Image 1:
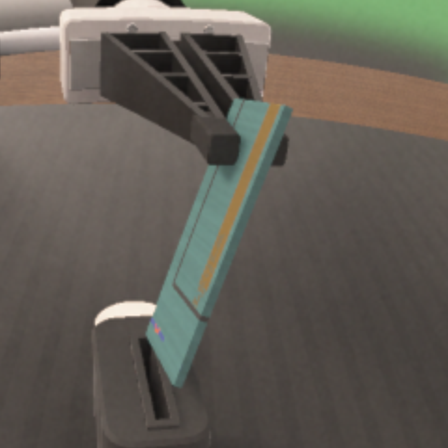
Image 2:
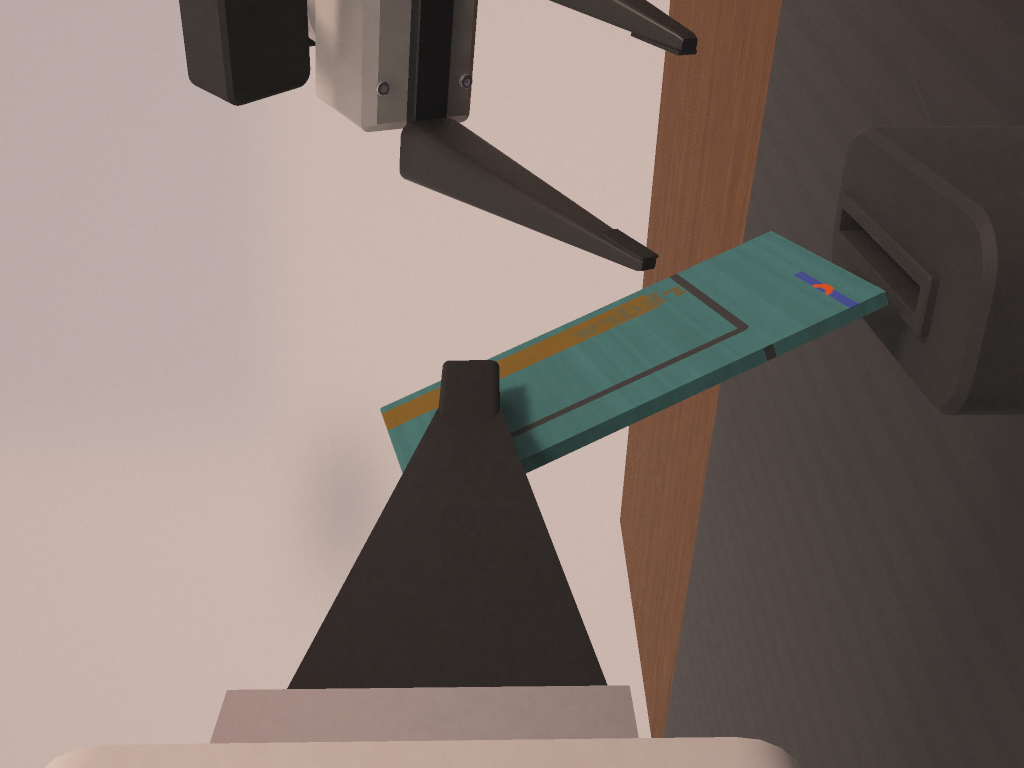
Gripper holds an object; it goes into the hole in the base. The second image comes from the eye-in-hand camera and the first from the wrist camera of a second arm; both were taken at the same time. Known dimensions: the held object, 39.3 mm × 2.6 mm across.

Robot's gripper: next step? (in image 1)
Tilt the object's back end 16° left and 18° closer to the camera, pivoting on its tip. Move the object 3 mm left and 2 mm farther from the camera. Then push it straight in.
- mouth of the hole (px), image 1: [153, 374]
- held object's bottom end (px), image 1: [162, 359]
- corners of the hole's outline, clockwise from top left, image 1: [138, 337], [151, 336], [170, 418], [155, 419]
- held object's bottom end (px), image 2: [825, 264]
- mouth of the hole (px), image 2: [874, 256]
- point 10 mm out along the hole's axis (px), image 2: [819, 256]
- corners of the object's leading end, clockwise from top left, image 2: [771, 230], [886, 290], [889, 304], [774, 242]
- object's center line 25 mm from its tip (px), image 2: [703, 320]
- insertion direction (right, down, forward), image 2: [1.00, -0.01, 0.02]
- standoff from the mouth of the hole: 8 mm
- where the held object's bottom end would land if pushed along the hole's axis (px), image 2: [868, 263]
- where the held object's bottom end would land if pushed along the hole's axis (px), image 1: [161, 378]
